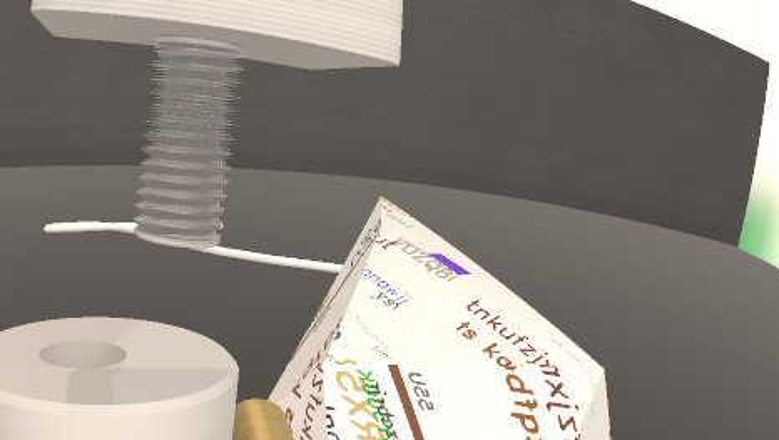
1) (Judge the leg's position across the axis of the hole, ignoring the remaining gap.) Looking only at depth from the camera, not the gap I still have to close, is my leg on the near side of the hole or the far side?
It's on the near side.
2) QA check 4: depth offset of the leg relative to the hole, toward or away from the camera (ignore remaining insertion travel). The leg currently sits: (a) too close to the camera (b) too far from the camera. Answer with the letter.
a
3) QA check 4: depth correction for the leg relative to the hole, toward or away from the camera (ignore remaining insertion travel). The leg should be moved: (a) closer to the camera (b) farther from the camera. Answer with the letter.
b
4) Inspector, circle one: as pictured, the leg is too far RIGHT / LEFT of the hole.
Right
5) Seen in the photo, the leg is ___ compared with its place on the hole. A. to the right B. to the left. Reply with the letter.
A
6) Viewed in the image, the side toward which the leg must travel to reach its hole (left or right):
Left
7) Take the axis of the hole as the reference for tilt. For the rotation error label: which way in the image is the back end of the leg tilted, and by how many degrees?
Right, 4°
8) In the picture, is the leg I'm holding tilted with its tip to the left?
Yes
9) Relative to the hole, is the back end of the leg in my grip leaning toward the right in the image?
Yes
